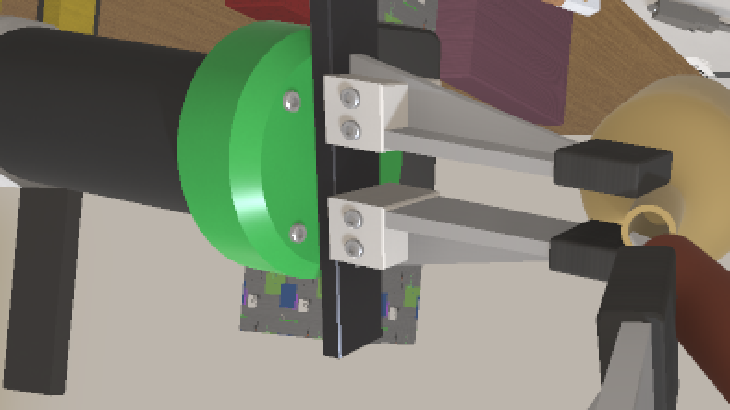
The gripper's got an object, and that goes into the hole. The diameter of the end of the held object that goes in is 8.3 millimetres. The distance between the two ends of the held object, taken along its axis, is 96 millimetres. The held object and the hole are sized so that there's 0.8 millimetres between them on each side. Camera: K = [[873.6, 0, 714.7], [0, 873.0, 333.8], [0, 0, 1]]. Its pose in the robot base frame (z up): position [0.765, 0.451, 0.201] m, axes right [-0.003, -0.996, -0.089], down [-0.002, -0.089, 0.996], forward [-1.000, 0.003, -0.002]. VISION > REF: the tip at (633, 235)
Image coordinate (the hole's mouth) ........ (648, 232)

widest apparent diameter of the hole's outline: 42 px
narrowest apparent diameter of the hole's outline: 40 px
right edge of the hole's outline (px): (669, 232)
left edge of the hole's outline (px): (628, 231)
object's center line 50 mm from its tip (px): (697, 299)
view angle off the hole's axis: 15°
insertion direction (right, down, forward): [0.03, -0.34, 0.94]
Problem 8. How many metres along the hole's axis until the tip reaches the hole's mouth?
Unclear from nearly end-on: probably 0.0070 to 0.0280 m. A look from the side would settle it.
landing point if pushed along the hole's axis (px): (641, 219)
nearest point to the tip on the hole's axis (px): (641, 249)
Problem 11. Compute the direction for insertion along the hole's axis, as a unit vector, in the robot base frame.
[-0.94, 0.00, -0.35]
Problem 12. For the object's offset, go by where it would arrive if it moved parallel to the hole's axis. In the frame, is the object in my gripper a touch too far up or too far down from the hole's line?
up
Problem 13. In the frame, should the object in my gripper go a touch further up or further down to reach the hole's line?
down
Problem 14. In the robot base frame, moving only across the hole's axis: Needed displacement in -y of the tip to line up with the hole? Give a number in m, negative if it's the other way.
0.0019
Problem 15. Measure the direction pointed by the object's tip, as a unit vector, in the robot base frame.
[-0.90, 0.33, -0.29]
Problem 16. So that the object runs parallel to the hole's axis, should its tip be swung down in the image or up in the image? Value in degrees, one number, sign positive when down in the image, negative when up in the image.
-1
